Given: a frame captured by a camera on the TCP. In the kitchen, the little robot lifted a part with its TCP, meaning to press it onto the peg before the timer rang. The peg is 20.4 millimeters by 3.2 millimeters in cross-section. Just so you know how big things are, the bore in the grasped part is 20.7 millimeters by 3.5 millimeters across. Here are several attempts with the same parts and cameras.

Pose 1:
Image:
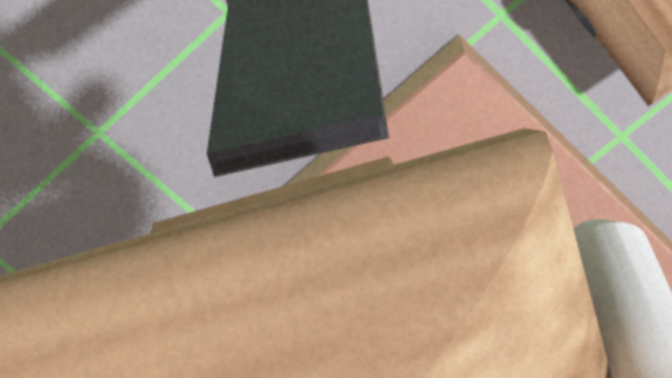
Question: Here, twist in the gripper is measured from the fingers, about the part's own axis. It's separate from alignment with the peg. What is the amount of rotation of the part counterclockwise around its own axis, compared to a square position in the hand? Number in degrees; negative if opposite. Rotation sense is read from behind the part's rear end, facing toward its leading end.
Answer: 16
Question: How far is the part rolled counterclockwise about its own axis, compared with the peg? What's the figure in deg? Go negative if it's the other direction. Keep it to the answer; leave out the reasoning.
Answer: 4
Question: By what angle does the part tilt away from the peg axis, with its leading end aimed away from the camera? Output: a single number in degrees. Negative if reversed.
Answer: -8
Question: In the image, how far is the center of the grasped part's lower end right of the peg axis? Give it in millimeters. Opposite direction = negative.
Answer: -1.7
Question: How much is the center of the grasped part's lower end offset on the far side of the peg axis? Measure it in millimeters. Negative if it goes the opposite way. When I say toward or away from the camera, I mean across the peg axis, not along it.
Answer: -1.1
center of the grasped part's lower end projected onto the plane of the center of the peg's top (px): (282, 140)

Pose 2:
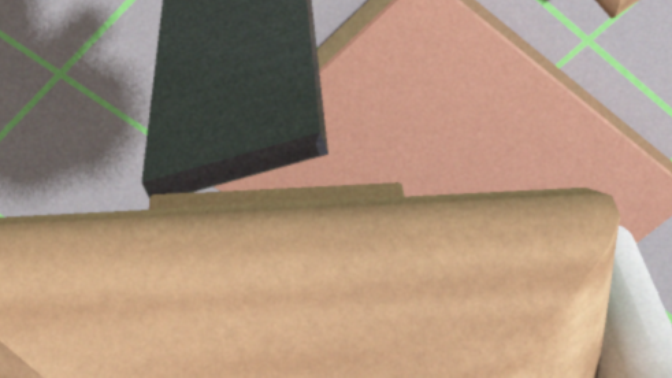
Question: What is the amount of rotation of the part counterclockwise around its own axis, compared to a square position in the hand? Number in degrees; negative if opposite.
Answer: 0
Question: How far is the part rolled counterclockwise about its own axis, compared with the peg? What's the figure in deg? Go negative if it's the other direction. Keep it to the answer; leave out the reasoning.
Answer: -16
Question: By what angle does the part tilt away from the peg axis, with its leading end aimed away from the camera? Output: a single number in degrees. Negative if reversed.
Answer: 0
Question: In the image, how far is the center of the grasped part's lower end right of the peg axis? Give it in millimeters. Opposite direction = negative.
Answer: 4.3
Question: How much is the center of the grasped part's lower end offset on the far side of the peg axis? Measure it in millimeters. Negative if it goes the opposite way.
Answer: -3.0
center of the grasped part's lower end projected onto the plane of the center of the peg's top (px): (274, 149)

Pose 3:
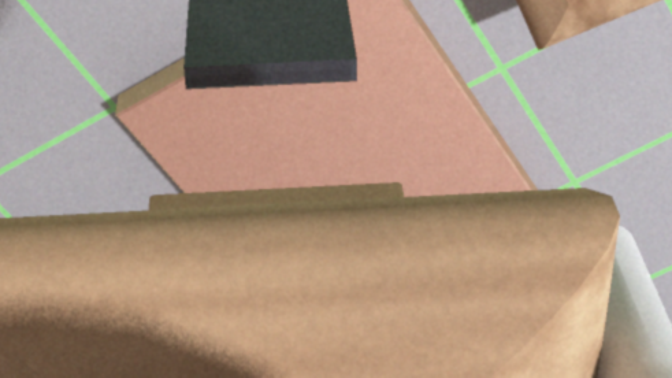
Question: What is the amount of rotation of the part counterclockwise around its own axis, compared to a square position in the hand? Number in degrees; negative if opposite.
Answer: 0
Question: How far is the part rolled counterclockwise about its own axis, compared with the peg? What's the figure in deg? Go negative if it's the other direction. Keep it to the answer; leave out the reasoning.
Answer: 0
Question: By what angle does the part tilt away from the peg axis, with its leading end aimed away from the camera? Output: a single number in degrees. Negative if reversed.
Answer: 0
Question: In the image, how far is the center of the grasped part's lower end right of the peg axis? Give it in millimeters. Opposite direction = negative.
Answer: 0.0
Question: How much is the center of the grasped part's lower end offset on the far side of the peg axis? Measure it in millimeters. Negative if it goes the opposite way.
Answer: 0.0
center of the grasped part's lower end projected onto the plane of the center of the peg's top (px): (271, 78)

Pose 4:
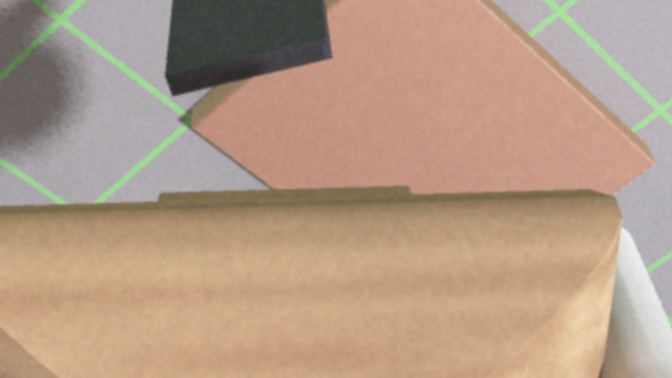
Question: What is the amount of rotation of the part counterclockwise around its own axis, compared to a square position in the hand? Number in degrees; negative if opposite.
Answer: 0
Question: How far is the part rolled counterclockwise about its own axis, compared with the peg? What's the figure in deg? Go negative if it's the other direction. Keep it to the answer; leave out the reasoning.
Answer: -13
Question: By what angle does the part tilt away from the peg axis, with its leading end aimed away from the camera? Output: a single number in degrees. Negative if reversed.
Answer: 1
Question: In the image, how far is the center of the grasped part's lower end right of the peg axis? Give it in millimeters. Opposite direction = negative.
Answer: 3.5
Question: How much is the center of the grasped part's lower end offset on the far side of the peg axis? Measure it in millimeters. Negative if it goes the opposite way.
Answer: -1.8
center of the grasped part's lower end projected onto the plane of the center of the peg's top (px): (277, 57)

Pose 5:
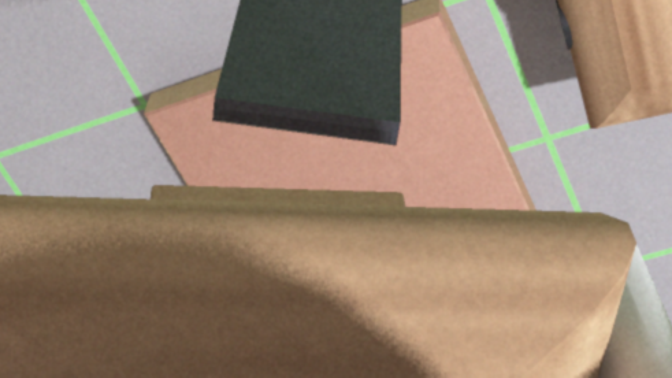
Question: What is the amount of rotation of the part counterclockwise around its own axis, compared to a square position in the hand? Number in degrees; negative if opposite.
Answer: -6
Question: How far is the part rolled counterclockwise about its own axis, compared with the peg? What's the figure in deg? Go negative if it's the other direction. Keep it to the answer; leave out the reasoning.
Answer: 2
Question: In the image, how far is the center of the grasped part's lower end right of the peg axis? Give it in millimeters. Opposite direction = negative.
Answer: -1.6
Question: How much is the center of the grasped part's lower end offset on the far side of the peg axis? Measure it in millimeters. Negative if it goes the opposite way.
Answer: 1.7
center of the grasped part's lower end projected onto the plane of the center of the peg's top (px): (288, 136)

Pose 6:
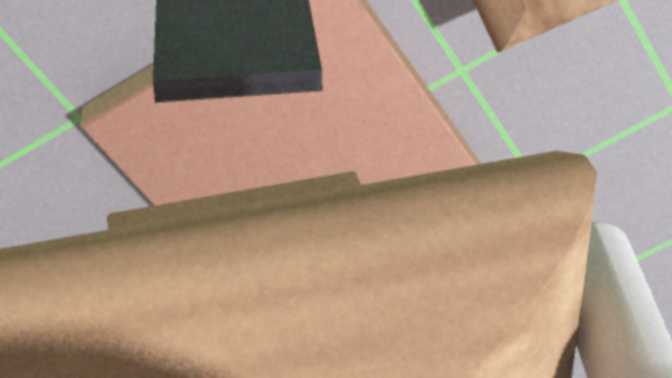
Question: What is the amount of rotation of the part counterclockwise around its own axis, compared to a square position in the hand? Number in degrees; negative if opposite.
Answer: 0
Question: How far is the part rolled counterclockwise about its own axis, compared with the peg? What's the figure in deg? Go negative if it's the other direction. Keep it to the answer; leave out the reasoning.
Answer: 0
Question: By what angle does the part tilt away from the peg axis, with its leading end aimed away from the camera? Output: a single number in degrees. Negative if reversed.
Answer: 0
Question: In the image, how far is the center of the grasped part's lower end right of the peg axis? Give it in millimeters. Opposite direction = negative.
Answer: -1.3
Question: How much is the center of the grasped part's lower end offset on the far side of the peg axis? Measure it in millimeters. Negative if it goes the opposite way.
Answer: -2.8
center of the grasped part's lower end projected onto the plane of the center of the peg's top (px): (226, 70)

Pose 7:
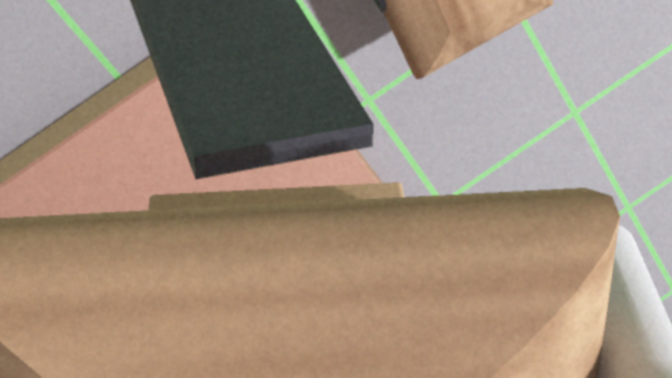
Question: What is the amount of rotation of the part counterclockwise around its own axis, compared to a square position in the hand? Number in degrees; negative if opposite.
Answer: 0
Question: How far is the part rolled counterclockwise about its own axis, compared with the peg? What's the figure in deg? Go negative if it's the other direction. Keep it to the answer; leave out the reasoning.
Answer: 2
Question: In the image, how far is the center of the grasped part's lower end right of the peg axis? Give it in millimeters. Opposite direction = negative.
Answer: -3.6
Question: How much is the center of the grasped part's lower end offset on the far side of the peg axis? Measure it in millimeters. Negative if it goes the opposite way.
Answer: -3.2
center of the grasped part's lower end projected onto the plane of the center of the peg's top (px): (247, 149)

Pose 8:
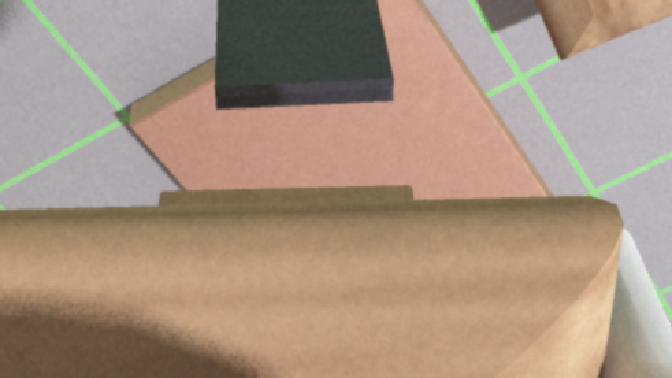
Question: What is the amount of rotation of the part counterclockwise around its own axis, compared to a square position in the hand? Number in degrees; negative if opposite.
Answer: 0
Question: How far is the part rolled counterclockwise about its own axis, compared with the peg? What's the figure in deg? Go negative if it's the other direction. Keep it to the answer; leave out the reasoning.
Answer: 0
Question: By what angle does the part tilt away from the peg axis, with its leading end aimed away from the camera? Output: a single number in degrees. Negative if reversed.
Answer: 0
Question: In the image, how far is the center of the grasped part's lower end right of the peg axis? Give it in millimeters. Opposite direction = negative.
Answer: -2.8
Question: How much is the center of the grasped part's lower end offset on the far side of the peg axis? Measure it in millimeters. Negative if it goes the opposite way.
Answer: 0.4
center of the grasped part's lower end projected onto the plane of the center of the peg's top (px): (281, 102)
